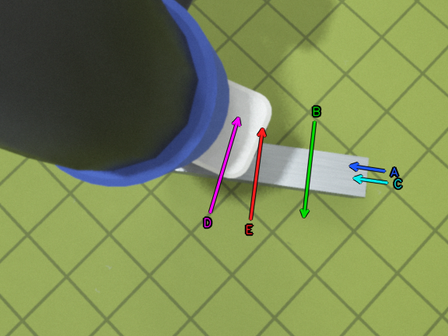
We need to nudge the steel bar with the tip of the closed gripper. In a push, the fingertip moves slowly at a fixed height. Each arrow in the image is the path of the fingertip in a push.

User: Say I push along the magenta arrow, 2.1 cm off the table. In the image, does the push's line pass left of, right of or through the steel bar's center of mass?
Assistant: Left of it

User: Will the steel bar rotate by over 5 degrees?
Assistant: Yes
